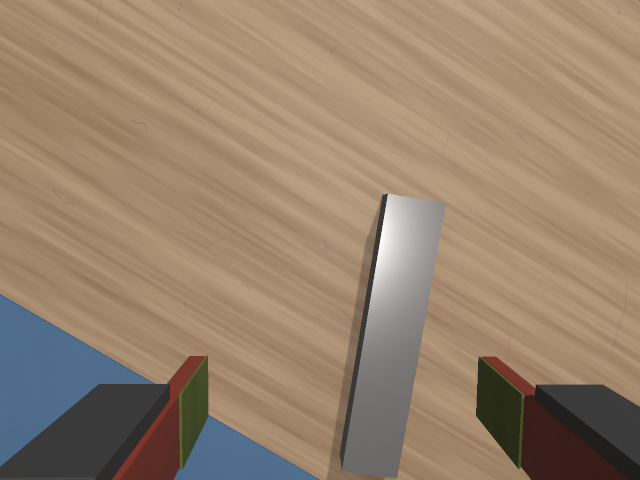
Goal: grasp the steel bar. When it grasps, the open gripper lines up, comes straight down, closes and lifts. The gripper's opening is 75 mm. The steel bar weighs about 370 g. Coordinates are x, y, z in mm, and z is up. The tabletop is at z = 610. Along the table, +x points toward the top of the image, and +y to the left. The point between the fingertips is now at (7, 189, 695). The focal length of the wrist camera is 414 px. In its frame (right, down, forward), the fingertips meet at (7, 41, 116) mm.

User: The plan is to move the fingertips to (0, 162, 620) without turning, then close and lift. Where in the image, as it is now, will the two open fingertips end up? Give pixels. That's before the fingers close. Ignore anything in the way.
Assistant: (307, 330) and (468, 330)

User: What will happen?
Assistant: It's held firmly, and lifts cleanly.
